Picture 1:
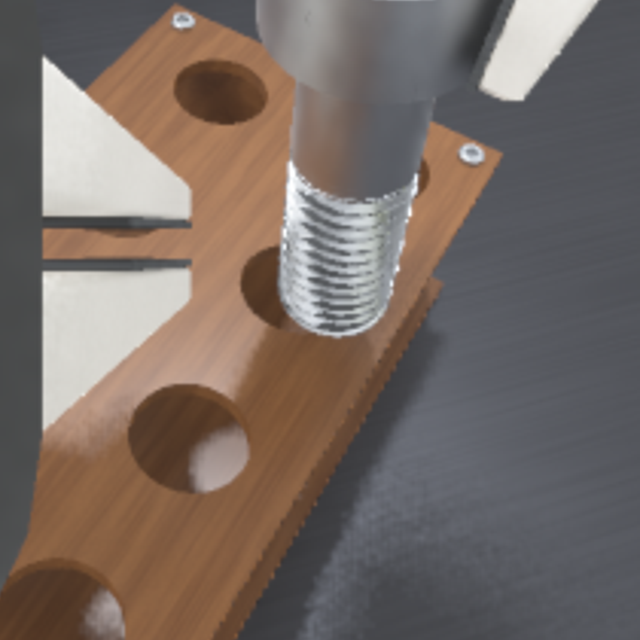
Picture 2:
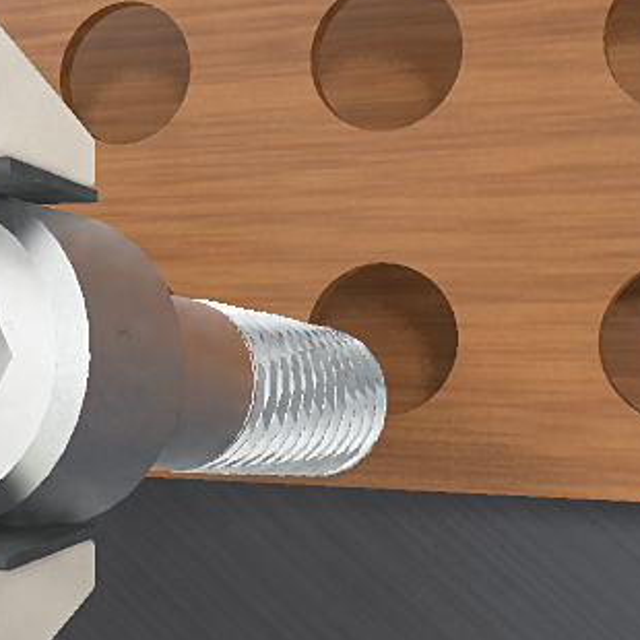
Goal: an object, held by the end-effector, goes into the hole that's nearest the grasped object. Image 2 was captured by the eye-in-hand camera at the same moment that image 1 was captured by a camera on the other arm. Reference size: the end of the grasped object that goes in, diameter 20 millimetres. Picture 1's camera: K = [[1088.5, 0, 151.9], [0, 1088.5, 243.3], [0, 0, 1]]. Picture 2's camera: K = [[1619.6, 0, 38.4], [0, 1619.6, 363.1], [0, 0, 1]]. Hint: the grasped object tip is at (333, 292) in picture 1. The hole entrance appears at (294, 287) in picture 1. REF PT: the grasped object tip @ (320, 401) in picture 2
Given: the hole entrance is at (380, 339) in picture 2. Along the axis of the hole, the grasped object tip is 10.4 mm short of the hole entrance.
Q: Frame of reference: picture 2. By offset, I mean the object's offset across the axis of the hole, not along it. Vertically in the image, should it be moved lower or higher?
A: Higher

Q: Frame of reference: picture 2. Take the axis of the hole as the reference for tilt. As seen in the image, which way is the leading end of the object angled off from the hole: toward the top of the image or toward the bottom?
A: bottom

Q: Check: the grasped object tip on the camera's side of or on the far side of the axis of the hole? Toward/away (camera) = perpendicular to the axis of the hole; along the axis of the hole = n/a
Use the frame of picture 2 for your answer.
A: Far side

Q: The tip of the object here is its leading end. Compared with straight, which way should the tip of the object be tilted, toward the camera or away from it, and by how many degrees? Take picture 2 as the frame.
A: Away from the camera, 7°

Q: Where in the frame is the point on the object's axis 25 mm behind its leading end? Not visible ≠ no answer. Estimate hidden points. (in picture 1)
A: (346, 207)

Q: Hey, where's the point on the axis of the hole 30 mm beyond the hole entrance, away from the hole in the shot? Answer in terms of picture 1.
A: (325, 180)

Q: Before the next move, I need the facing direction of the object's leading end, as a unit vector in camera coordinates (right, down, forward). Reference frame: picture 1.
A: [0.05, 0.58, 0.81]

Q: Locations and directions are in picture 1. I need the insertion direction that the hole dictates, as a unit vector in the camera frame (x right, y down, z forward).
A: [-0.07, 0.63, 0.77]

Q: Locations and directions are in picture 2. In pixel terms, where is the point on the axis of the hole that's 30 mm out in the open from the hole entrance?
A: (313, 336)

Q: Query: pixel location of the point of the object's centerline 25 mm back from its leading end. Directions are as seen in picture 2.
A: (234, 391)

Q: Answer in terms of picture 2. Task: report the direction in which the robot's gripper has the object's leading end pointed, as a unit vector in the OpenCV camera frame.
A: [0.56, 0.07, 0.83]

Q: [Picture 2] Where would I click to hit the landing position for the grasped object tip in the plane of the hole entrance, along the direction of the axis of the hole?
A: (343, 399)

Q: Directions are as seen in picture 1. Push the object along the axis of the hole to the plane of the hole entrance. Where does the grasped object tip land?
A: (321, 326)

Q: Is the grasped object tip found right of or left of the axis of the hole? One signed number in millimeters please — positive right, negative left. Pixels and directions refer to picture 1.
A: 6.9

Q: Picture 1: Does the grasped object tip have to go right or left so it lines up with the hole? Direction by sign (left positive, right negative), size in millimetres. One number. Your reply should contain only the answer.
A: 6.9

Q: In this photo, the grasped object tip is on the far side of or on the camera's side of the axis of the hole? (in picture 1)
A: Camera's side

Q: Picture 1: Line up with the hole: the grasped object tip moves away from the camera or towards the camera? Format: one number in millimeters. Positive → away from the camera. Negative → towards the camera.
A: 6.9
